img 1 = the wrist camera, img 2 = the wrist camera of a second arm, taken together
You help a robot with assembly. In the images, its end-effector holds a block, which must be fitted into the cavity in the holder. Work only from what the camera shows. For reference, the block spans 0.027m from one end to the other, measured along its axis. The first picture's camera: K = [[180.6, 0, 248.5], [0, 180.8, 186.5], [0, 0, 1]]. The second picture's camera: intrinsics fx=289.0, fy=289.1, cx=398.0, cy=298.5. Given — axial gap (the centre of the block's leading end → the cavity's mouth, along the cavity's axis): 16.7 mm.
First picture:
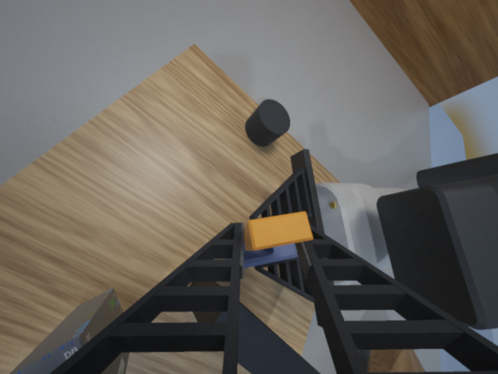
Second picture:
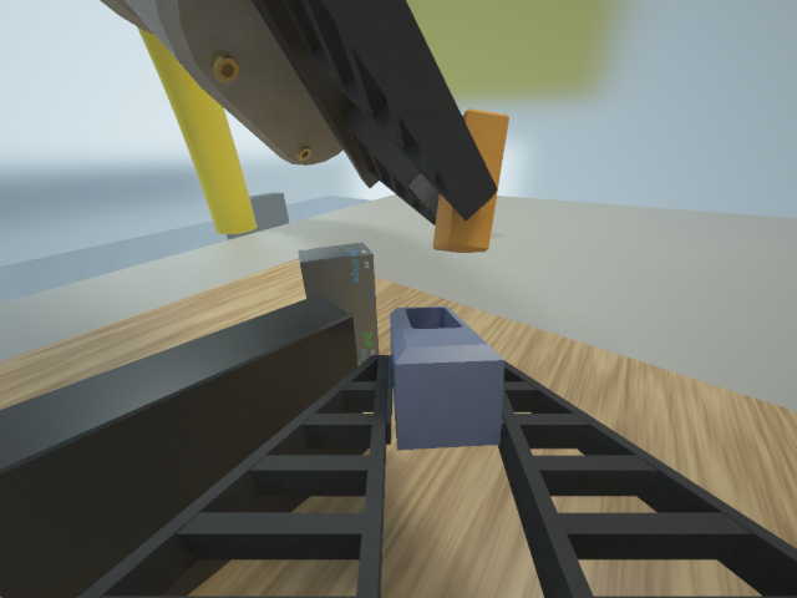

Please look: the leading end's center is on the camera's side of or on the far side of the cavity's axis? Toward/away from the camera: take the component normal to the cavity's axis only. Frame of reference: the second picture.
Camera's side

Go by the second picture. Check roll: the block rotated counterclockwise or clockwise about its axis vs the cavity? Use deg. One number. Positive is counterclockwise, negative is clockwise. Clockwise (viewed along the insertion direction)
0

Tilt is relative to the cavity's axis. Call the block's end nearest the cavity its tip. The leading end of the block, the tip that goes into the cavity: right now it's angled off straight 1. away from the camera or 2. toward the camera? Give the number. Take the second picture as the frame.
2

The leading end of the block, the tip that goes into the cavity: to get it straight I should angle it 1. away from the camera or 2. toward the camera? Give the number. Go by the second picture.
1

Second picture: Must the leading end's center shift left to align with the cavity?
Yes

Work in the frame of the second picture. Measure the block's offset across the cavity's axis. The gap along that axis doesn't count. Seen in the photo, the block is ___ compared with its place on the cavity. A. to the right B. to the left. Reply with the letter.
A

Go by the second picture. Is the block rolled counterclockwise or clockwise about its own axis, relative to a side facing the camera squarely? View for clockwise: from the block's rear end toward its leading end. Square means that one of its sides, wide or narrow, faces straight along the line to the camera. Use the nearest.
Counterclockwise

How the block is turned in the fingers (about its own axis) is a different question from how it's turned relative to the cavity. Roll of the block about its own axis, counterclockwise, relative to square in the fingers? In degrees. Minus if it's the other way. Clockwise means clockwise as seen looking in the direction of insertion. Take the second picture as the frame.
+10
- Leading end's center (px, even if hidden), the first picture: (264, 236)
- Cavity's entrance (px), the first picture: (252, 246)
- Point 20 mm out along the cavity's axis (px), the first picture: (261, 252)
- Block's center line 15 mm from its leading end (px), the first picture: (272, 233)
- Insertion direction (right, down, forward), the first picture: [-0.16, 0.20, 0.97]
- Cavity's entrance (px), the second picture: (430, 316)
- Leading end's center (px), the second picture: (456, 250)
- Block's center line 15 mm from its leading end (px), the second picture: (466, 185)
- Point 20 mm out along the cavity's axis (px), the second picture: (430, 237)
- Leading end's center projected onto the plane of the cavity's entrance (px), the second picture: (455, 319)
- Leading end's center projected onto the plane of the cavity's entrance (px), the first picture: (257, 234)

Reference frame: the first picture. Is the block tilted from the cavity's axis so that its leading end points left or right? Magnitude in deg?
4° right

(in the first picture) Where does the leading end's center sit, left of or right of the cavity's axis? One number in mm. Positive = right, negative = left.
+2.4

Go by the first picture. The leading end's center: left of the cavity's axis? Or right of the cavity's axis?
Right
